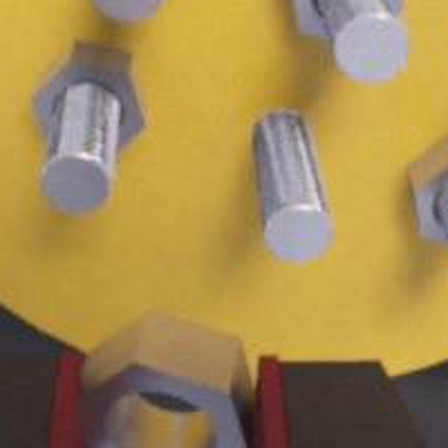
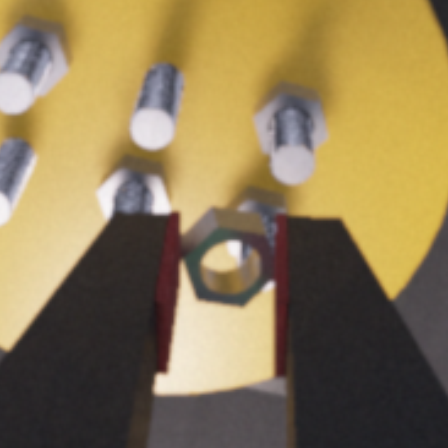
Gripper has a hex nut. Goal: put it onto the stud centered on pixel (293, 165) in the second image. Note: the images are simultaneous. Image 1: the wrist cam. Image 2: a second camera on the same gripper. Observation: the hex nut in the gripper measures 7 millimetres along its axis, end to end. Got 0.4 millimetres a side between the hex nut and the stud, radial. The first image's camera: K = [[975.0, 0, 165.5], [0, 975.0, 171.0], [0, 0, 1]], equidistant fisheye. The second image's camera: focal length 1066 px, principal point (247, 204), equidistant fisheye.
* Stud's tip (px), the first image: (75, 184)
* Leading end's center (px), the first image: (175, 375)
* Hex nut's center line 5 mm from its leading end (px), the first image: (164, 416)
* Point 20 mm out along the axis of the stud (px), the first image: (55, 300)
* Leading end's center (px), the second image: (224, 245)
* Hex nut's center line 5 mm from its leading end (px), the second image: (229, 262)
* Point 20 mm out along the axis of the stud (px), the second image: (295, 219)
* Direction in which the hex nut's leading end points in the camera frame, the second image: [-0.16, -0.46, 0.87]
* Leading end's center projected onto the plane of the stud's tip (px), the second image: (230, 162)
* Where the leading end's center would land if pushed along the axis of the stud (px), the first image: (177, 188)
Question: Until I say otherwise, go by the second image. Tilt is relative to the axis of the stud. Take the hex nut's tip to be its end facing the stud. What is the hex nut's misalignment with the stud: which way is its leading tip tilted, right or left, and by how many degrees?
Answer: Left, 10 degrees
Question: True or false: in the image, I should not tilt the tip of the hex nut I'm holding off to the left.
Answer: True
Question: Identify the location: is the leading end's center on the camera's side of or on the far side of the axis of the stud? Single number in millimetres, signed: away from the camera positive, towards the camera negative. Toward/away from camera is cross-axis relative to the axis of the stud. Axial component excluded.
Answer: 0
